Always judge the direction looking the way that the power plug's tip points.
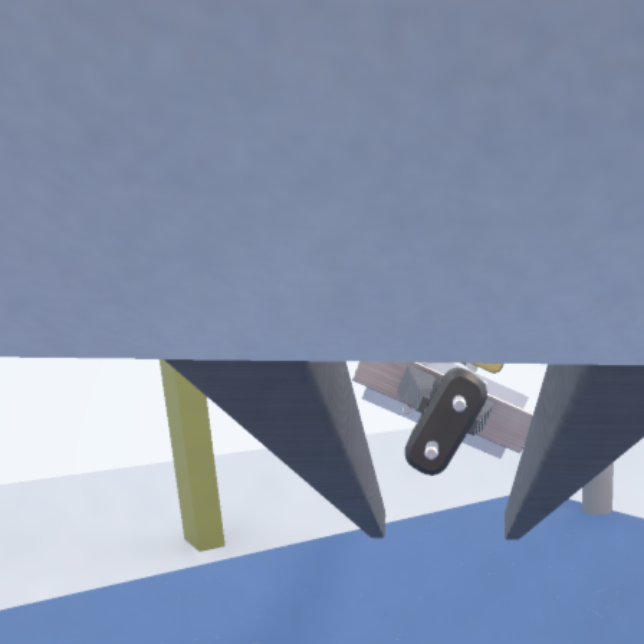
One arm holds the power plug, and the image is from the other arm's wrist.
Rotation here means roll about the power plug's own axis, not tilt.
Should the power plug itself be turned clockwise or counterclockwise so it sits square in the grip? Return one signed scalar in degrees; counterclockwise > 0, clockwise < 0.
-7.0
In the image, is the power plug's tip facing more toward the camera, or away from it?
Toward
